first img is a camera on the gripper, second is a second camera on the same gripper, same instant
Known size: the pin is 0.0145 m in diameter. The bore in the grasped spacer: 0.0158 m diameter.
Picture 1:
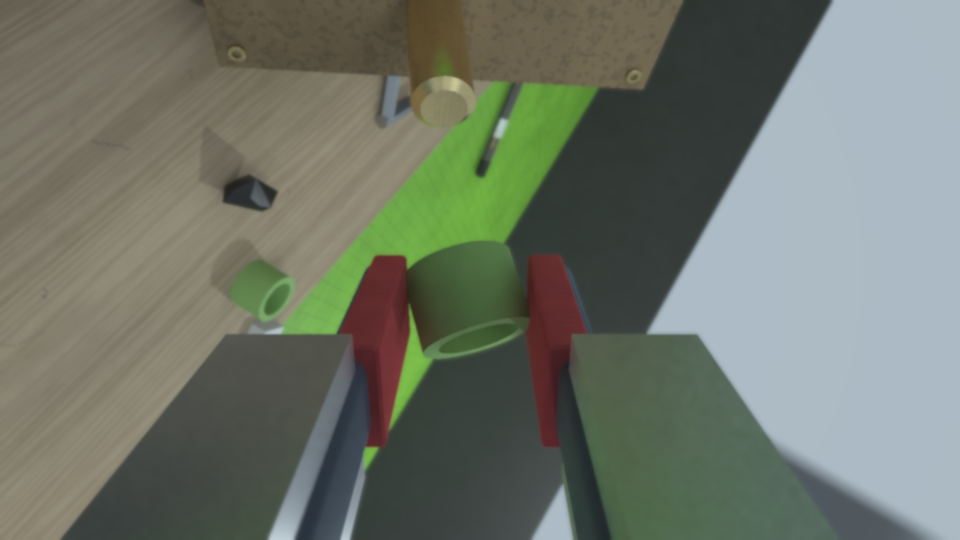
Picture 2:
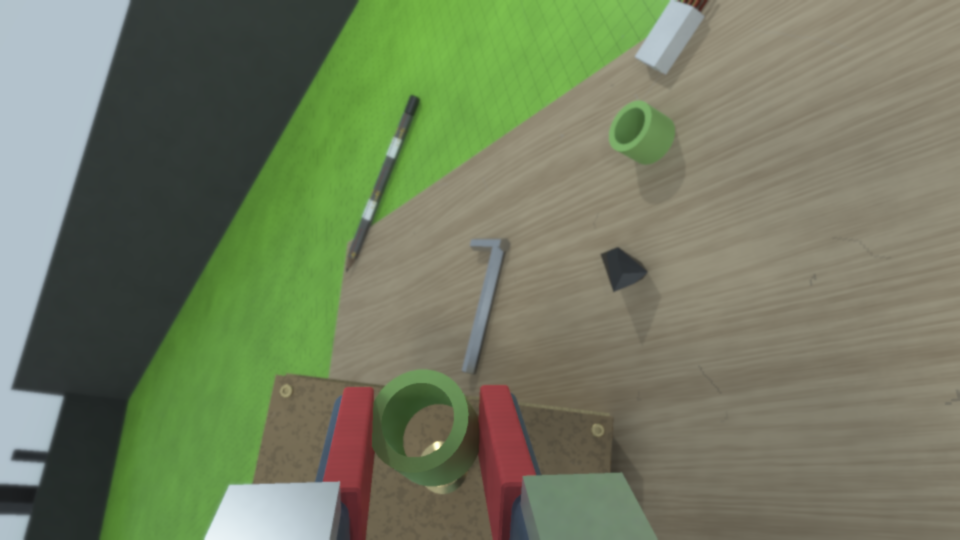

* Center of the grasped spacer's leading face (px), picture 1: (456,265)
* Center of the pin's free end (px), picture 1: (444,109)
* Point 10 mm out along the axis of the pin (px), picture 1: (447,140)
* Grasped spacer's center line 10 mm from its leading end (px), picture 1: (470,311)
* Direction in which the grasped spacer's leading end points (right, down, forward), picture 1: [-0.29, -0.90, 0.32]
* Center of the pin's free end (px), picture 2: (442,467)
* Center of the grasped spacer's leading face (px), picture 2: (436,437)
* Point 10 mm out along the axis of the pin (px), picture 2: (440,468)
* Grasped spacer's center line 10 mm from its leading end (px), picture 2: (424,426)
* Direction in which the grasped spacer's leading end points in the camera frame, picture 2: [0.19, 0.49, 0.85]
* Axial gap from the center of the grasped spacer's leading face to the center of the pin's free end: 36.7 mm
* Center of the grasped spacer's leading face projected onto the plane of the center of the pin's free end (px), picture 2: (444,439)
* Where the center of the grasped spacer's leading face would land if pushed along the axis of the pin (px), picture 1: (443,135)
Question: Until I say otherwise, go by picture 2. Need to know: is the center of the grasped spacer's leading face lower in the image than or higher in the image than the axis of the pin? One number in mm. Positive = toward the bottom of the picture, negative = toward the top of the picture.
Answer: -7.9
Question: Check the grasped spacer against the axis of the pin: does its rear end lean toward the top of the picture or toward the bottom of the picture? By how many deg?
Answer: 13° up
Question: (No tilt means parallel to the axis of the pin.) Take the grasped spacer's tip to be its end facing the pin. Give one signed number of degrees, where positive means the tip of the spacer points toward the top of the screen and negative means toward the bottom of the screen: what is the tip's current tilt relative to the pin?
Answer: -13
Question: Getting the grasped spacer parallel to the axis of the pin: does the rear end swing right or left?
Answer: Right
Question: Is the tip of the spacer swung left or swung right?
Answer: It's swung right.
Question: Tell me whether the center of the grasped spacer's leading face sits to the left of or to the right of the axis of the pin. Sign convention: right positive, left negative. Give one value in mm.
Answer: 0.3
